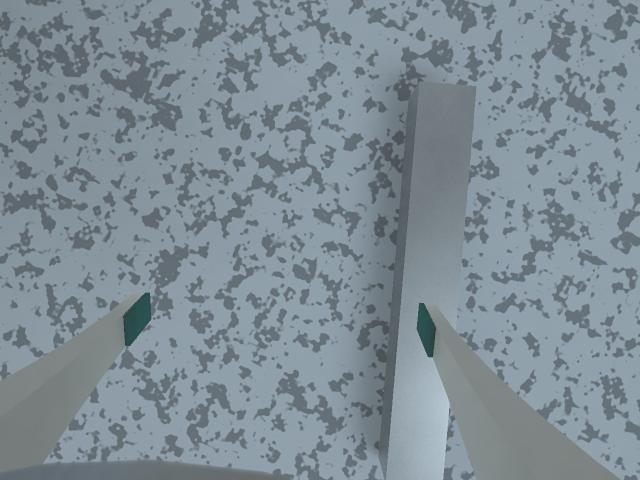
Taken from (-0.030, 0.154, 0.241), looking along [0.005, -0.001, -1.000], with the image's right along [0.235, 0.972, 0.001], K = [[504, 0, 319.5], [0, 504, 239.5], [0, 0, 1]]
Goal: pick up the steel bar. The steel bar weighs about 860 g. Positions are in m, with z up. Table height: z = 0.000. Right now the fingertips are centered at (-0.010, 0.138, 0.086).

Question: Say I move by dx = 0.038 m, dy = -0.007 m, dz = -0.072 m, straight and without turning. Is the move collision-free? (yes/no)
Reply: no

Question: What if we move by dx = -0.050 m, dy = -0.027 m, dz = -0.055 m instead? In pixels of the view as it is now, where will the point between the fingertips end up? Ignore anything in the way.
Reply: (202, 189)

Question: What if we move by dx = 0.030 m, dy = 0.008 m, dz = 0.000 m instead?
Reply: (333, 397)

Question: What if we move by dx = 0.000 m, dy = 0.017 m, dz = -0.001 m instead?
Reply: (337, 297)
